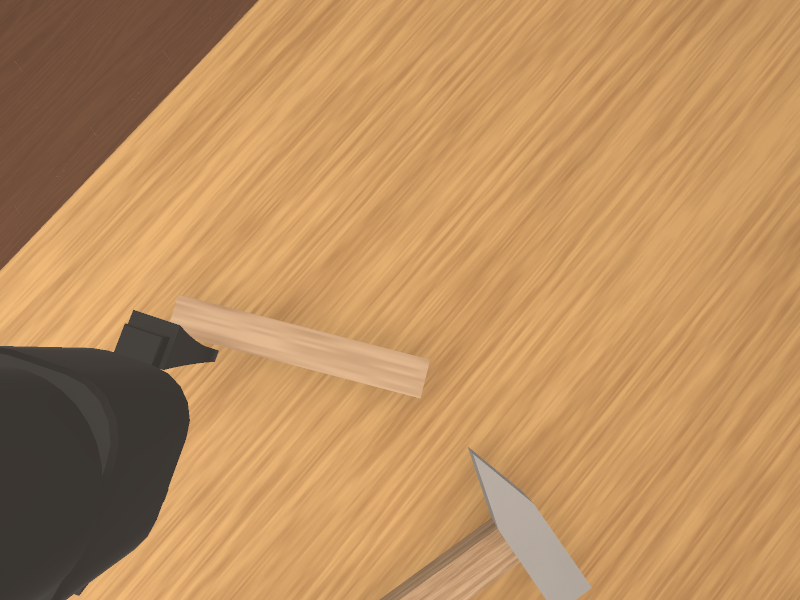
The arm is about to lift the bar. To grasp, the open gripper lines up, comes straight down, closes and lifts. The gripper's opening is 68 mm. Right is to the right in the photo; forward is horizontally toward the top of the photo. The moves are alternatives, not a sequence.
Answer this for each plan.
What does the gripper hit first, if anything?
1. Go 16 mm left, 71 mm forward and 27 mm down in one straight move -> The bar
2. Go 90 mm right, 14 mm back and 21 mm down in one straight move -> The bar
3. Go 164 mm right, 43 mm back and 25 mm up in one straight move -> Nothing
